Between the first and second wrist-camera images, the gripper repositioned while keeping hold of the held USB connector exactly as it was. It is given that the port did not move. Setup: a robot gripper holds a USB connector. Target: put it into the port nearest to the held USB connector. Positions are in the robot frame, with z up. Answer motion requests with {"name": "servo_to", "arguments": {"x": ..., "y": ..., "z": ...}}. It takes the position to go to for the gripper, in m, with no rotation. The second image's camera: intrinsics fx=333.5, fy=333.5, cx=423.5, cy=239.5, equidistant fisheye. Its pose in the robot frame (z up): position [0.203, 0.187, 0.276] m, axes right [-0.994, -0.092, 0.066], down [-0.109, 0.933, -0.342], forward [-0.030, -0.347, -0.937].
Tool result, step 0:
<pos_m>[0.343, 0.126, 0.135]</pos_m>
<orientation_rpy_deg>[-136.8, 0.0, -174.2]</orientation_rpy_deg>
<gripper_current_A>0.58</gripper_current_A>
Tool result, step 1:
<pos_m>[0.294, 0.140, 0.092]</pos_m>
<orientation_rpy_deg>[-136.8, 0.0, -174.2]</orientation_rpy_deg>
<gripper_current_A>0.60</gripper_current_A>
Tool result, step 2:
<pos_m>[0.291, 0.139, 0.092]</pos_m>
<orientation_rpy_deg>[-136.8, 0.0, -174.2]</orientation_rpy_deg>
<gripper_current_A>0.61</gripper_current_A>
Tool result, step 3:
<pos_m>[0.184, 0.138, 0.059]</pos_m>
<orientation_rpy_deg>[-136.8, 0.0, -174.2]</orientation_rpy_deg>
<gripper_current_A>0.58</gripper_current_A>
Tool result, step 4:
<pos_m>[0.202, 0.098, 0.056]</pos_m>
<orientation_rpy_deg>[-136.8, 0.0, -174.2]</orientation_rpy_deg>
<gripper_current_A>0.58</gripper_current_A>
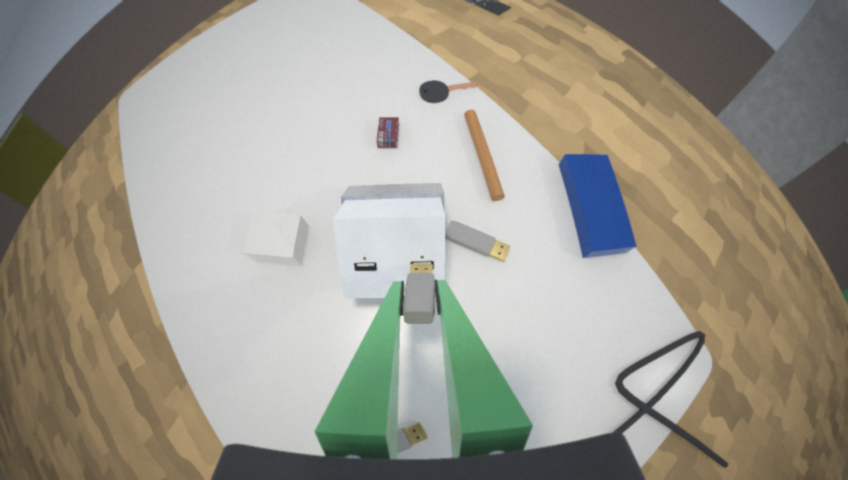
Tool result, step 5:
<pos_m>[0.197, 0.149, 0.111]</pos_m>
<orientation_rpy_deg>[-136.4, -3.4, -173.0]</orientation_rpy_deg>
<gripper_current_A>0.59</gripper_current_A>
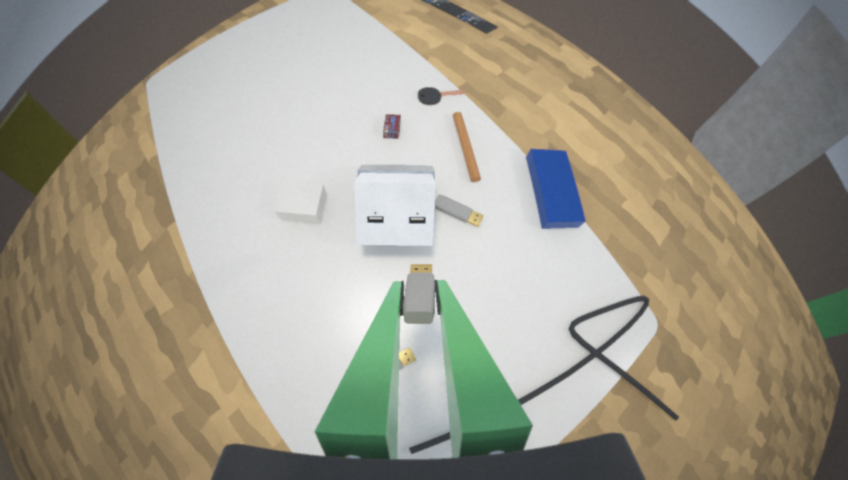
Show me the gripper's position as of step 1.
[0.294, 0.140, 0.092]
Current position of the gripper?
[0.197, 0.149, 0.111]
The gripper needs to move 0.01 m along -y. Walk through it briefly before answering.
Now at [0.197, 0.149, 0.111]
Move by [0.000, -0.010, 0.000]
x: 0.197 + 0.000 = 0.197
y: 0.149 - 0.010 = 0.139
z: 0.111 + 0.000 = 0.111
Answer: {"name": "servo_to", "arguments": {"x": 0.197, "y": 0.139, "z": 0.111}}
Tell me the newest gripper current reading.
0.59 A
